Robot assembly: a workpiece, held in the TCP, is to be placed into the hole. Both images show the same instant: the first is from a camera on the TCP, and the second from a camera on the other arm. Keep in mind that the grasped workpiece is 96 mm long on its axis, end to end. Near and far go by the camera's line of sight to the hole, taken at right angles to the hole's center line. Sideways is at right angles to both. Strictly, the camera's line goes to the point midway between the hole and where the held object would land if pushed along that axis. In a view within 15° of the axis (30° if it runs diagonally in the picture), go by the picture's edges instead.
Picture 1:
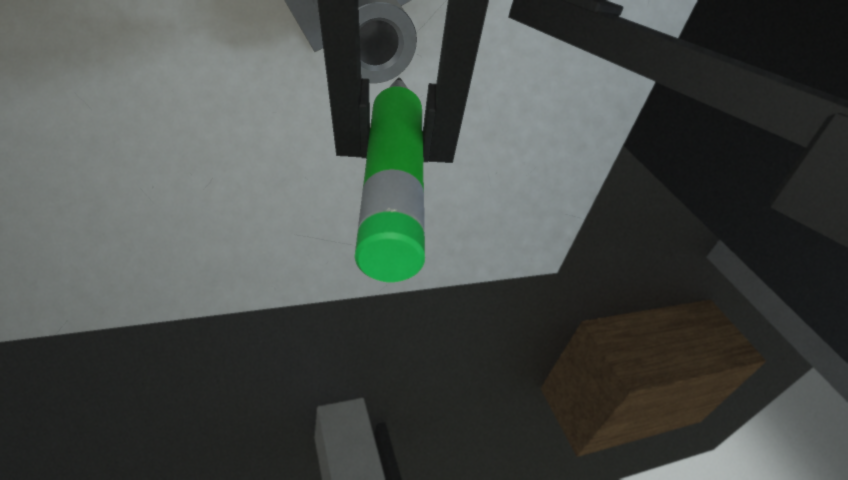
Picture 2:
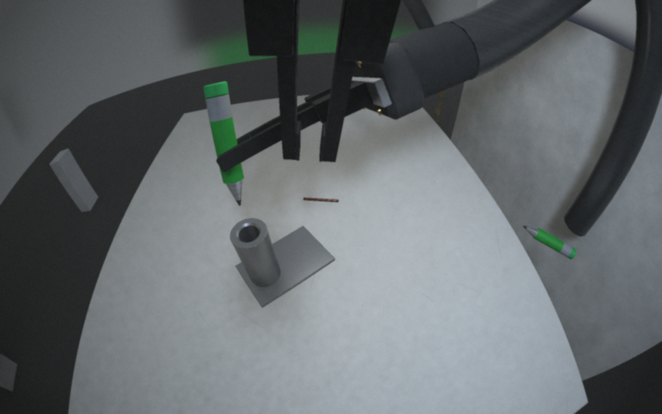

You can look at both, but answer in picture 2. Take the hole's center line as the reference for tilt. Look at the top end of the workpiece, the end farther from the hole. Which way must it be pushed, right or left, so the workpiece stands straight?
Left

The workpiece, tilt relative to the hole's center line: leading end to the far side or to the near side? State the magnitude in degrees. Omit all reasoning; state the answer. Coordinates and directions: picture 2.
Near side, 16.8 deg
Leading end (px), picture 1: (399, 79)
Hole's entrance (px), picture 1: (377, 45)
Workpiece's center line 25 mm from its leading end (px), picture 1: (397, 112)
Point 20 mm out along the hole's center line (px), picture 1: (390, 66)
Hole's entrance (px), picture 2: (248, 232)
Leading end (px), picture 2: (239, 205)
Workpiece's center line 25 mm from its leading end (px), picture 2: (232, 176)
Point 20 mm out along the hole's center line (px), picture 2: (242, 217)
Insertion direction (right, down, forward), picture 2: [0.03, 0.70, 0.71]
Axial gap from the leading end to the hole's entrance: 33.6 mm
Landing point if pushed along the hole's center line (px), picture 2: (249, 231)
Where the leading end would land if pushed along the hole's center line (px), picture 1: (376, 42)
